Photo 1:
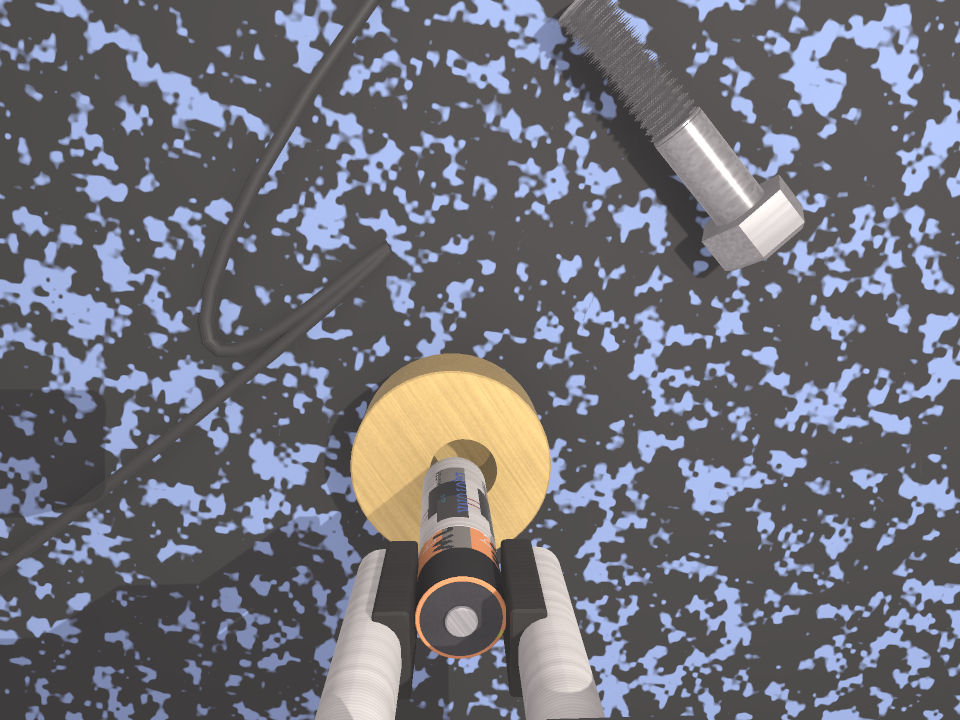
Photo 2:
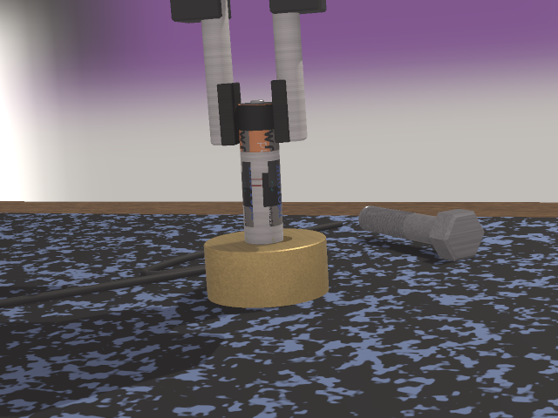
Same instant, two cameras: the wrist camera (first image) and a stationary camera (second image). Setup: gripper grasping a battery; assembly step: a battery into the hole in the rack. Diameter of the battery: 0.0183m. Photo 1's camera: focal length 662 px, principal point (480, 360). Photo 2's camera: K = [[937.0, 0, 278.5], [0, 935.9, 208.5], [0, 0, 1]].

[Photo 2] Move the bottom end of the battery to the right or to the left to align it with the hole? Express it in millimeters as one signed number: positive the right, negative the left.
3.6
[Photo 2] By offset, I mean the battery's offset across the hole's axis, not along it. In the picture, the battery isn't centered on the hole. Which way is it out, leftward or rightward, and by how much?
Leftward, 3.6 mm
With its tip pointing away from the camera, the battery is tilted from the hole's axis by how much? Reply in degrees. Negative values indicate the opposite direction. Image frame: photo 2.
1
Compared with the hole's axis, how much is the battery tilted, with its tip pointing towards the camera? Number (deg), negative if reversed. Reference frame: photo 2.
-1
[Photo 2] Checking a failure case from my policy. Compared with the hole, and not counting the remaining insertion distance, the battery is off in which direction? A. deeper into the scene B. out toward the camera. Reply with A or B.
B
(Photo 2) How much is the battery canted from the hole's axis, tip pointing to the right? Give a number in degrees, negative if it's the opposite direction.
-1
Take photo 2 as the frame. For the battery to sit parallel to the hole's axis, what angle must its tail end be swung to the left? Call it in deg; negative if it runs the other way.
1
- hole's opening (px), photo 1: (463, 471)
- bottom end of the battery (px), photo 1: (454, 485)
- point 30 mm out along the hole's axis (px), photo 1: (465, 516)
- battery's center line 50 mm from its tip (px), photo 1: (459, 578)
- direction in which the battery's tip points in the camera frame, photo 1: [-0.06, -0.22, 0.97]
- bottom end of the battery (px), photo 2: (264, 240)
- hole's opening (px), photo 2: (271, 239)
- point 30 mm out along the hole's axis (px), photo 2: (267, 177)
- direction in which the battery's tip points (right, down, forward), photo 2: [0.05, 0.98, 0.17]
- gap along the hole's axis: 0.3 mm
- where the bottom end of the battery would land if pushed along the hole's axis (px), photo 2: (264, 241)
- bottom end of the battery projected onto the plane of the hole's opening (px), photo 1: (454, 485)
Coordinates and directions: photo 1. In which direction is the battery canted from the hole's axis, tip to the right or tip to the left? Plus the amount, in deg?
left, 1 degree
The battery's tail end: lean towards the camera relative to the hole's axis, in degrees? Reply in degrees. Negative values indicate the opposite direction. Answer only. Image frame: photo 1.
-1
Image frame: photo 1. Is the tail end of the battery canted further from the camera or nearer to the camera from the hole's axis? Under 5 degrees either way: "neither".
neither
